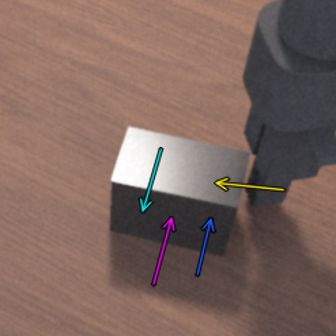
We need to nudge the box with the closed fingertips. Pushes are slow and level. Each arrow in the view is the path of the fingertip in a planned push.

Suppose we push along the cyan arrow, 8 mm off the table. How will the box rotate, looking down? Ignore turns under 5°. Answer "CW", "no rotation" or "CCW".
CCW
